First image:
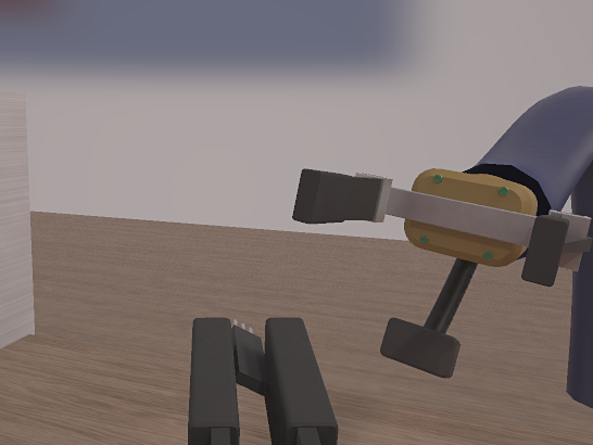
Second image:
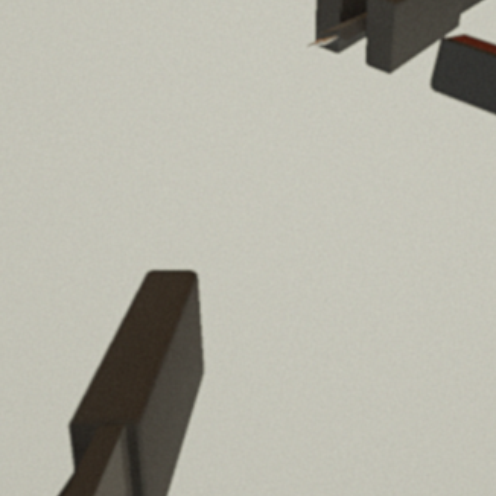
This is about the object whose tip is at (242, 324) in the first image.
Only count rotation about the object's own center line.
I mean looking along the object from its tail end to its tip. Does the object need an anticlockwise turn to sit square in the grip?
yes

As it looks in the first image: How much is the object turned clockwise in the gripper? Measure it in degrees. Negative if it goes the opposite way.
+28

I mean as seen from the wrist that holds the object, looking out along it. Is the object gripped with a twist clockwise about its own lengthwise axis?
yes
